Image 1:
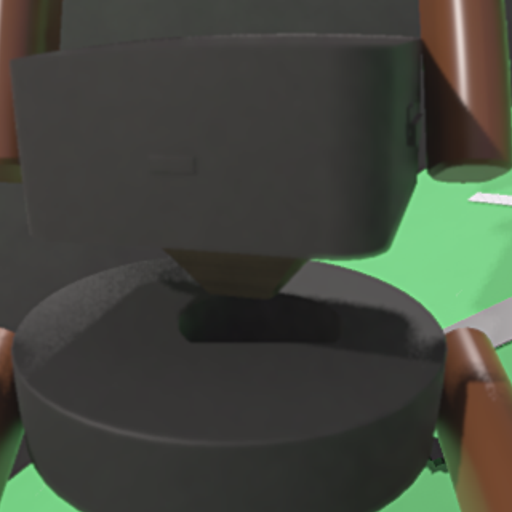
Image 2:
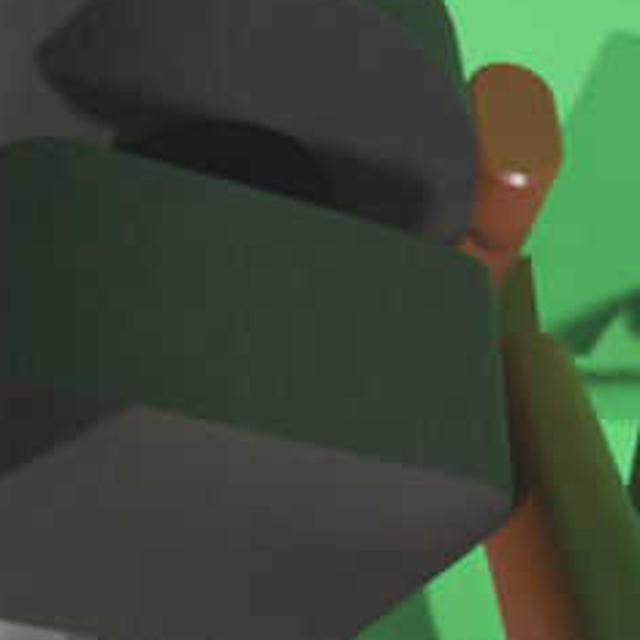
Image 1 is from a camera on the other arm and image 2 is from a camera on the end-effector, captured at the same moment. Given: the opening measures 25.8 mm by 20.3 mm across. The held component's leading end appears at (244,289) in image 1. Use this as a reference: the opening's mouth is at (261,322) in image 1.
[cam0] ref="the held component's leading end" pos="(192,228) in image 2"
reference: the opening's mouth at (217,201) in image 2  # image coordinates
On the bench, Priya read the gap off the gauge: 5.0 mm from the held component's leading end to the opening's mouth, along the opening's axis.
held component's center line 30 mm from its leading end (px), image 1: (237,92)
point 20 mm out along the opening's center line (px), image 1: (263,196)
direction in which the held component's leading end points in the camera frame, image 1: [0.03, 0.88, 0.48]
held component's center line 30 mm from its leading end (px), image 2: (174,480)
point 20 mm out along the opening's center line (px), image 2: (215,354)
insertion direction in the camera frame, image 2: [0.02, -0.85, 0.52]
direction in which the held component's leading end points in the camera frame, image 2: [0.05, -0.85, 0.52]
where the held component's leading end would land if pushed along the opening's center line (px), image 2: (192,193)
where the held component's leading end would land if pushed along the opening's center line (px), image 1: (244,318)

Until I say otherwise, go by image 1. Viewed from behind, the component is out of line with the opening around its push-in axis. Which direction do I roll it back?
Counterclockwise

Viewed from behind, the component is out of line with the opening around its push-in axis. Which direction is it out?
Clockwise

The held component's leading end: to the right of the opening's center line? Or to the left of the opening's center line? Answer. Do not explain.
left

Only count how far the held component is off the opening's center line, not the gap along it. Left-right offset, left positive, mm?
3 mm

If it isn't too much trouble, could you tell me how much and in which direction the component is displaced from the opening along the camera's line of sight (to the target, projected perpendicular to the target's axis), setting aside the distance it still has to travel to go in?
1 mm away from the camera

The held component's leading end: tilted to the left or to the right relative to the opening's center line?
right

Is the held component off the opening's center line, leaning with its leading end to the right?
yes

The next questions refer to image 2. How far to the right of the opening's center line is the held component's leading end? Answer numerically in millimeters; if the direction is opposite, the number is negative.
-3
